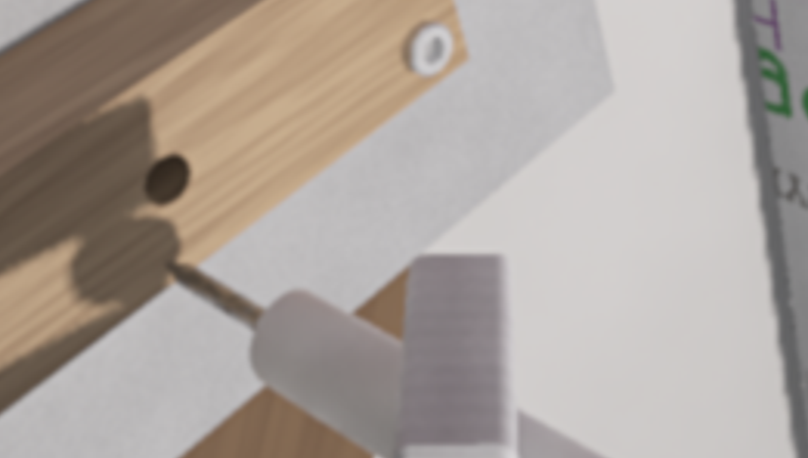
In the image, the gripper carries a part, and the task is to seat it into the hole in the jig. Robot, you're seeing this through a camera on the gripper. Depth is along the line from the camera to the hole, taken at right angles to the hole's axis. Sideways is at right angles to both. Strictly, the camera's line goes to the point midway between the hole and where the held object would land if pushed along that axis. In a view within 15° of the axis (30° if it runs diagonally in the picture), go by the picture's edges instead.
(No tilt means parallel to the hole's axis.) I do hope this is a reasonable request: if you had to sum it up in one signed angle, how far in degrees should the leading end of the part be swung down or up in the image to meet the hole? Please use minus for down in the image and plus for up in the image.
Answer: +4°
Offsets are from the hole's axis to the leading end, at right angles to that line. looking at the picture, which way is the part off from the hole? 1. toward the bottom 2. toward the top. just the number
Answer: 1
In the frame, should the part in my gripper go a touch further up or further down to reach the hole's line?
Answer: up
